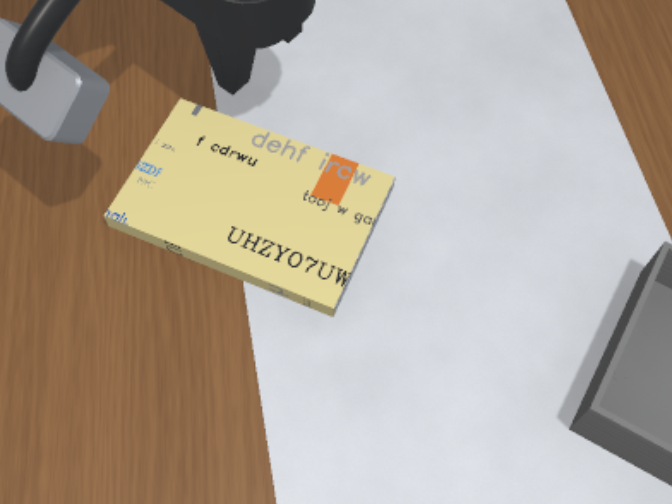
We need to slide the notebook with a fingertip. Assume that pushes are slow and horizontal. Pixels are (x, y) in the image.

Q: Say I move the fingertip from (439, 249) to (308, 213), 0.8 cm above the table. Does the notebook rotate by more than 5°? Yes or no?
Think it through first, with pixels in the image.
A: In the image, it goes mostly left.
The center of mass is at (252, 201).
The push's line passes through the center of mass.
Pushing left, through the center of mass, slides it with almost no turn.
Answer: No
